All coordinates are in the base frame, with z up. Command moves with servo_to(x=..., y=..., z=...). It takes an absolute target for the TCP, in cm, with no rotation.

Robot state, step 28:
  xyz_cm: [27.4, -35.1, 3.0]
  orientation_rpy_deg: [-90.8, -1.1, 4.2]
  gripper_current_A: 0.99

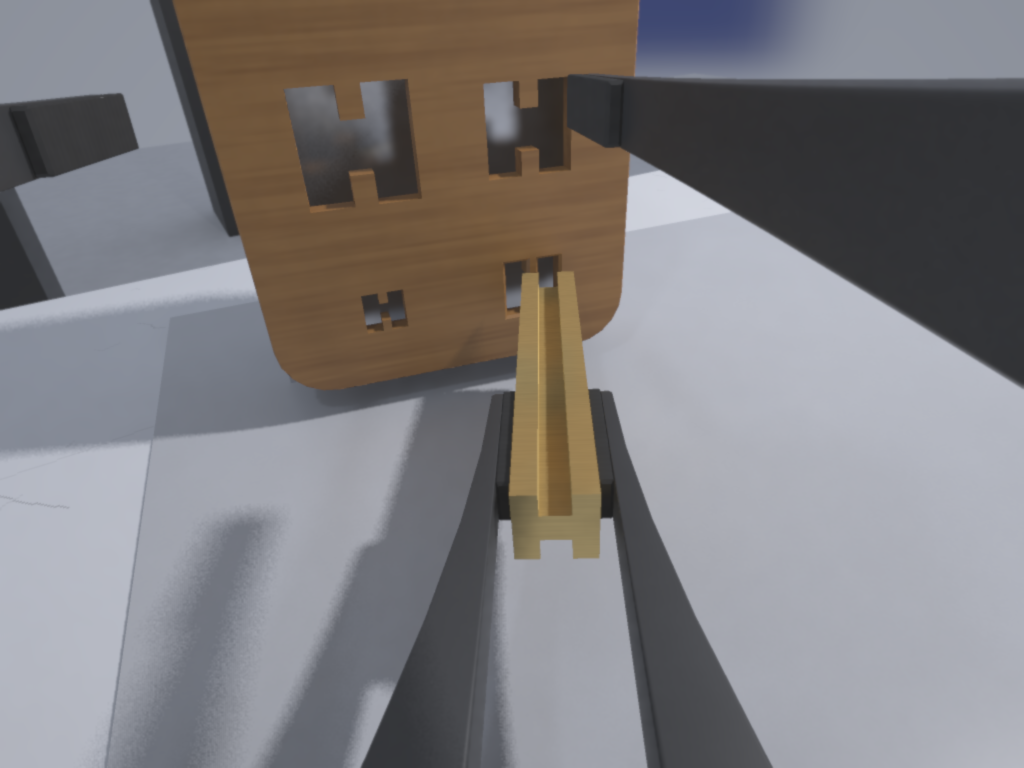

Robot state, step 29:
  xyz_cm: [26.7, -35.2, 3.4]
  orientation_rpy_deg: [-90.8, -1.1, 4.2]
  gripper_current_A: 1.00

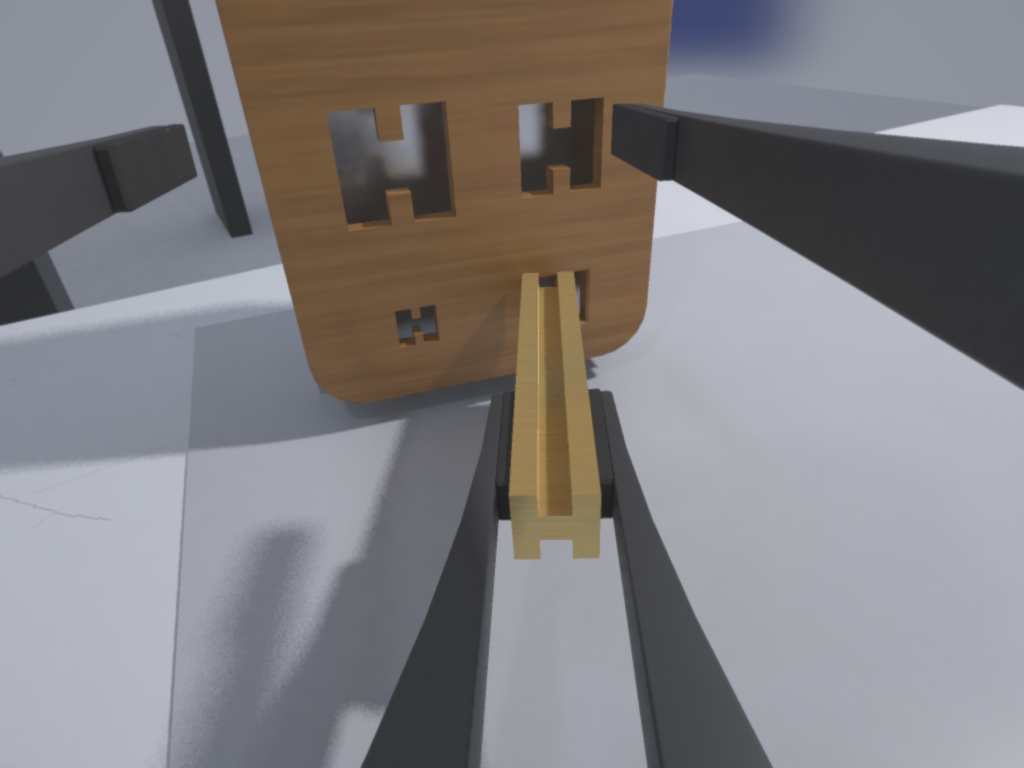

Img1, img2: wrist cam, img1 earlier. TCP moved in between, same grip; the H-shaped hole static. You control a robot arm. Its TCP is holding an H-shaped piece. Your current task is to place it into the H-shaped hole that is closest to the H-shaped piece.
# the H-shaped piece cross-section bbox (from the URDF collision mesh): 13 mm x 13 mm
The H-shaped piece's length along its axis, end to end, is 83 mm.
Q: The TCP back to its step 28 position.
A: servo_to(x=27.4, y=-35.1, z=3.0)
